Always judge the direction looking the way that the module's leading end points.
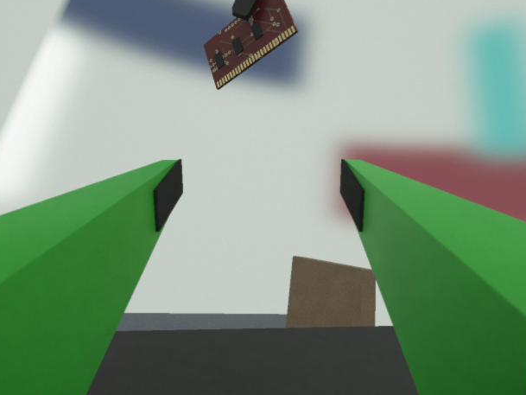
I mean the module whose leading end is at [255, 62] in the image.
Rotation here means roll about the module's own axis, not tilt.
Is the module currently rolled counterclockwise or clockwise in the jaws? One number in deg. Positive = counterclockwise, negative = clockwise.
-31
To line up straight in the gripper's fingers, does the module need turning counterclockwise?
Yes
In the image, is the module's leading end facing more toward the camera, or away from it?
Toward
